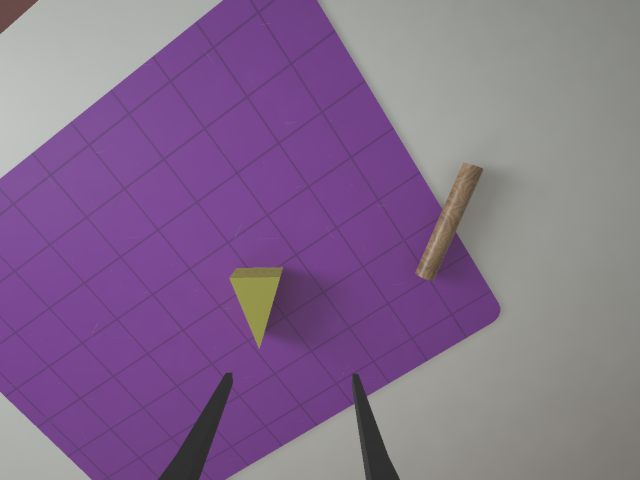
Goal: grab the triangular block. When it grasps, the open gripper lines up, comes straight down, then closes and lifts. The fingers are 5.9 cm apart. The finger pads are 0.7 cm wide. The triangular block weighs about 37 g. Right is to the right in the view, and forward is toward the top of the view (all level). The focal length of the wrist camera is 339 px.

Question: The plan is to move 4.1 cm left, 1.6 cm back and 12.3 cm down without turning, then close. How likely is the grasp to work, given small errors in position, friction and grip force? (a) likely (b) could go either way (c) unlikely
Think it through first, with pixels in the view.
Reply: Open fingertips: (219, 304) and (288, 305)
Their height above the table: 3.4 cm
Way in: clear.
Between the pads: nothing. They close 0.6 cm short of it.
Answer: c

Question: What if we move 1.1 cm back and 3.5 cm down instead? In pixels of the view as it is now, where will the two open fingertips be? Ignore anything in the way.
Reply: (247, 358) and (345, 359)

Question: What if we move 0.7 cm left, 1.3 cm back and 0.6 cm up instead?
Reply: (216, 409) and (337, 410)
